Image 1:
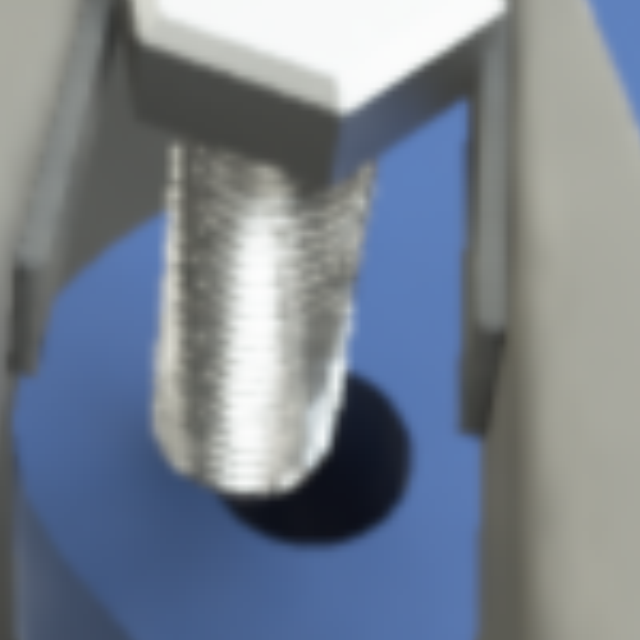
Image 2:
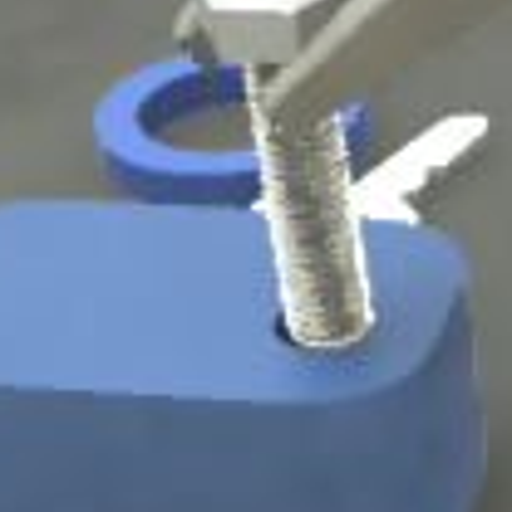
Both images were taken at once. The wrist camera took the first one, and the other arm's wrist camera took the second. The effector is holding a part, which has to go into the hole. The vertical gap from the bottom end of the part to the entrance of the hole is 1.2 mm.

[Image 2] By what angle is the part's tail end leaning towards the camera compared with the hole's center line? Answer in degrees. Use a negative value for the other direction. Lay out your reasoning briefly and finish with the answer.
Tip at (331, 328)
30 mm back along its center line: (283, 39)
If it were straight, that would be at (283, 39)
The difference has a component of 0.0 px closer to the camera
At about 5.16 px/mm, that's 0.0 / 5.16 = 0.0 mm
Its tail end leans asin(0.0 / 30) = 0° that way
Final answer: 0
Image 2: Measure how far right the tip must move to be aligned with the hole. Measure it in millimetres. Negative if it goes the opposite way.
-0.8
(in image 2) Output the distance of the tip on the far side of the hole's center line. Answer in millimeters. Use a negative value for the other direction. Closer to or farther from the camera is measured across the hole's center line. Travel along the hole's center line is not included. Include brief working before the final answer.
Image 2: tip at (331, 328), hole at (321, 323)
Image 1: tip at (241, 421), hole at (309, 452)
Let g be the gap along the axis, d the offset away from image 2's camera, and s the offset to the right in image 2
s ≈ 0.8 mm
In image 2 it looks -0.6 mm out along the axis: 0.85 g + 0.53 d = -0.6
In image 1 it looks -3.2 mm across the axis (right is positive): 0.93 d - 0.36 s = -3.2
Solving: g = 1.2 mm, d = -3.1 mm
Final answer: -3.1
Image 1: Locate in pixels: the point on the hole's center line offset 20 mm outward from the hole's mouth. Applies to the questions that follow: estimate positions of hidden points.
(350, 221)
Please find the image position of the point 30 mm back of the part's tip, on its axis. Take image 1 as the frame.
(292, 35)
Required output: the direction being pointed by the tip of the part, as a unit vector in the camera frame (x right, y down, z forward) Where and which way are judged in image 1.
[-0.12, 0.58, 0.81]
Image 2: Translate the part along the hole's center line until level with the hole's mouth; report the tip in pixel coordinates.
(333, 338)
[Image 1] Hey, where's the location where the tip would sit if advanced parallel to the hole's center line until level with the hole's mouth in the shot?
(239, 434)
